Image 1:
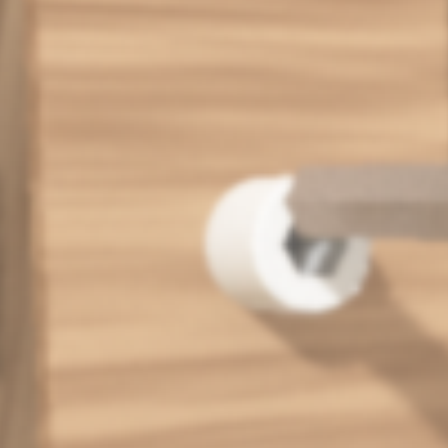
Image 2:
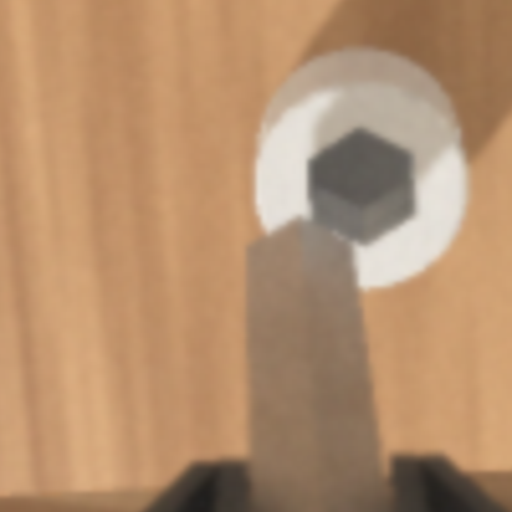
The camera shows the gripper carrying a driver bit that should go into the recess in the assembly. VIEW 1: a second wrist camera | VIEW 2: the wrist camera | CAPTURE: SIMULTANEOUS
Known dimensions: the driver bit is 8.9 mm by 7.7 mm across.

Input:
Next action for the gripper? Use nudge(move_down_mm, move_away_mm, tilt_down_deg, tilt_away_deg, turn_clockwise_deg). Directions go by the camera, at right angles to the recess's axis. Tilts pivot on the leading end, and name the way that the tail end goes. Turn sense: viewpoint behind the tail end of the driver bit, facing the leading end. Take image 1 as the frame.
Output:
nudge(4.8, 4.0, -2, 3, -2)
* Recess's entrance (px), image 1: [315, 243]
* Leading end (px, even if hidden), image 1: [315, 201]
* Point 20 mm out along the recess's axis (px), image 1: [414, 241]
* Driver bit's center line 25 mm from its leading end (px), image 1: [434, 202]
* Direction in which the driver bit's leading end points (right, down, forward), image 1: [-0.58, -0.02, 0.81]
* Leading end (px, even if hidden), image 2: [300, 271]
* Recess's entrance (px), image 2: [362, 187]
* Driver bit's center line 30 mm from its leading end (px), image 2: [313, 447]
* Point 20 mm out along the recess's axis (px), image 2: [367, 269]
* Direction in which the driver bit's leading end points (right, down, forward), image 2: [-0.04, -0.39, 0.92]
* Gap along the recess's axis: 0.7 cm
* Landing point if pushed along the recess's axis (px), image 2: [300, 243]
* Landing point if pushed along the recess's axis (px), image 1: [283, 203]
